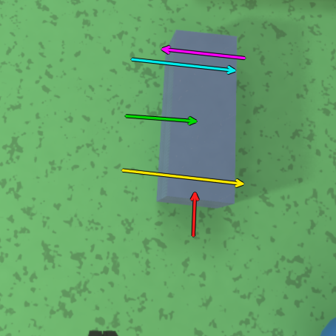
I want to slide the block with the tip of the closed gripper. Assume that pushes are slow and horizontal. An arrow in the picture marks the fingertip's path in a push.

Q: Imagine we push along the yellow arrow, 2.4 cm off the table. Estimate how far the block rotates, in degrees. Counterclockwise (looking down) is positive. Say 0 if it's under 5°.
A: 40
